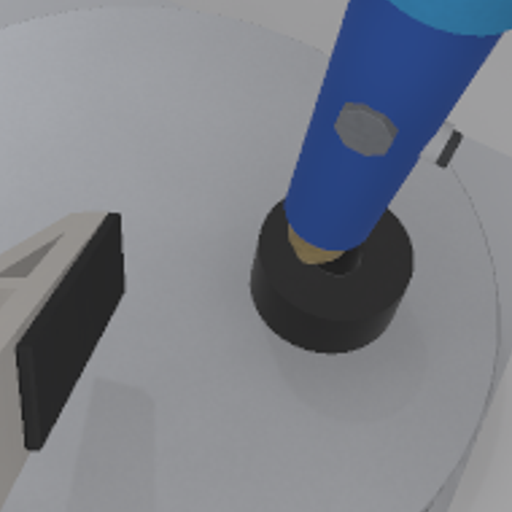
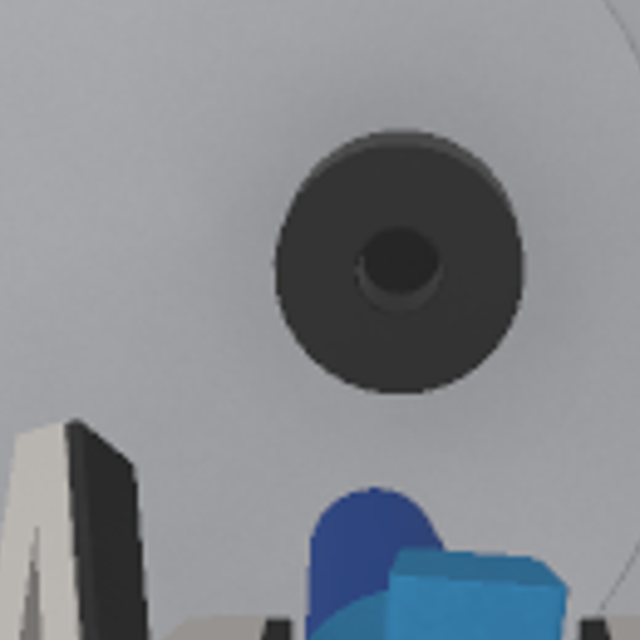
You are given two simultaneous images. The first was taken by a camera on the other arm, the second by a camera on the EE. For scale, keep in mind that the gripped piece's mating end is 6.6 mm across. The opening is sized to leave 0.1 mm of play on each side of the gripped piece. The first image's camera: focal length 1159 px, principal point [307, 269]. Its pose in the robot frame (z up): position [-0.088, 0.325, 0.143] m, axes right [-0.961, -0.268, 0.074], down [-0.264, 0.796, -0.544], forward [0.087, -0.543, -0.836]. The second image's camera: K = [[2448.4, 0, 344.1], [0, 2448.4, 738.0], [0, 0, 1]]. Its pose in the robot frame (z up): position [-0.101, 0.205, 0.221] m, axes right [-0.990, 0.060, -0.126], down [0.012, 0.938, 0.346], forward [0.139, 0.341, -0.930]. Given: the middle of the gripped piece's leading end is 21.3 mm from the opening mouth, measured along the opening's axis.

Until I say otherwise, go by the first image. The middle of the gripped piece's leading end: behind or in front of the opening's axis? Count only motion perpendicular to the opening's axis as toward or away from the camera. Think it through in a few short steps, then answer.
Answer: Leading end at [309, 252], opening at [336, 250]
Gap along the axis ≈ 21.3 mm
Pushed straight in, it lands at [282, 341]
Its miss has a component of 103.1 px toward the viewer
Scale that way ≈ 6.7 px/mm
Offset = 103.1 / 6.7 = 15.4 mm
=> in front
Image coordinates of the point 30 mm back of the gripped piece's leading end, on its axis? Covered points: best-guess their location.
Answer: [393, 79]
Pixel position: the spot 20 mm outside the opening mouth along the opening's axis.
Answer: [367, 161]
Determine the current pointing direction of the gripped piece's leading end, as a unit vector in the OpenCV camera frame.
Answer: [-0.24, 0.49, 0.84]
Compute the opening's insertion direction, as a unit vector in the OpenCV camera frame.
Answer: [-0.16, 0.51, 0.85]
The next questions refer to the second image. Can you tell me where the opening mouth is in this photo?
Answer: [399, 271]
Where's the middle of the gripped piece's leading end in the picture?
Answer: [367, 521]
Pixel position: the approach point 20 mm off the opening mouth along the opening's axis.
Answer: [395, 319]
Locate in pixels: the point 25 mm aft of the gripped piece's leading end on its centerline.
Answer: [388, 614]
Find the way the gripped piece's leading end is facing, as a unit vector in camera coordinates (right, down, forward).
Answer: [-0.05, -0.34, 0.94]
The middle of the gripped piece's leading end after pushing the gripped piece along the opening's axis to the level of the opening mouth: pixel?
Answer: [373, 453]
